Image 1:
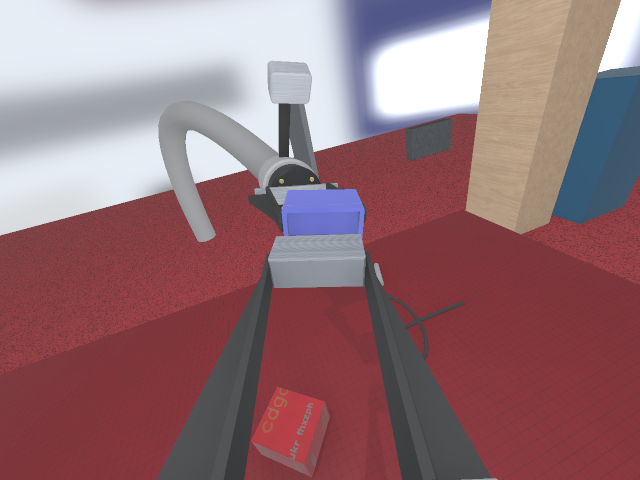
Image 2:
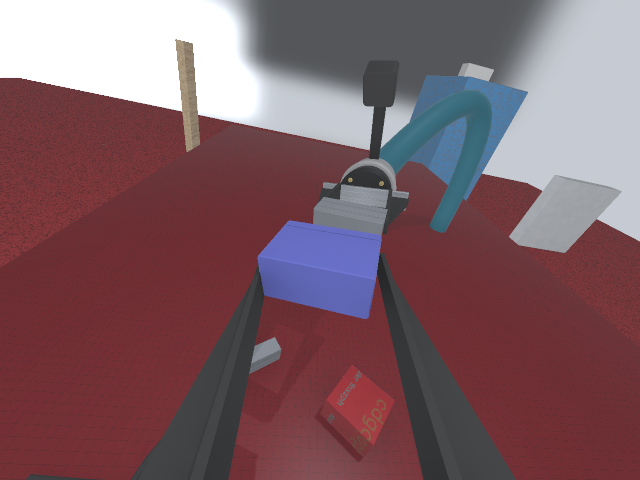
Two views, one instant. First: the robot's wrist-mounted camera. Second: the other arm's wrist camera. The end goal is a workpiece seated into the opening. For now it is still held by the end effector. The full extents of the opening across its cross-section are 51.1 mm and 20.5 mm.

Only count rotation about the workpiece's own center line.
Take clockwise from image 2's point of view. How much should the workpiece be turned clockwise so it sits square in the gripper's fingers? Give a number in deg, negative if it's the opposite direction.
-2.3
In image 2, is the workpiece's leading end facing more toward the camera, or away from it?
Toward
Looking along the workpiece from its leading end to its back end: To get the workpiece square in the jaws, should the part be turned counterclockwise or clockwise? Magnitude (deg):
2.3 degrees counterclockwise
